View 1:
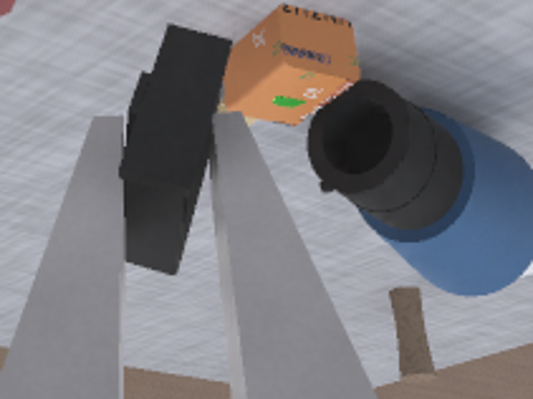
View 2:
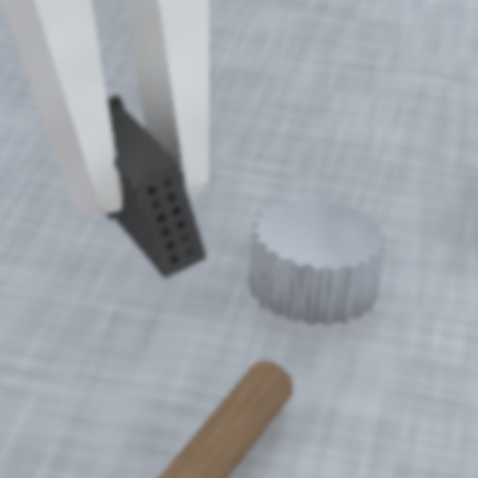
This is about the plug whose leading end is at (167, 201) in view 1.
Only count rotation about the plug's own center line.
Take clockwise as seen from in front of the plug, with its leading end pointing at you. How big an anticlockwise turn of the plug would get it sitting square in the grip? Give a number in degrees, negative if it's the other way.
-17.6
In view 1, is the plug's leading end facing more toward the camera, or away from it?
away
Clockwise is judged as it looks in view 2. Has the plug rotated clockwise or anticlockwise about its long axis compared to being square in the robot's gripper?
anticlockwise
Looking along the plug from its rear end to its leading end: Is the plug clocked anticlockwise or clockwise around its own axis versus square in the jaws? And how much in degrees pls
clockwise, 17.6°
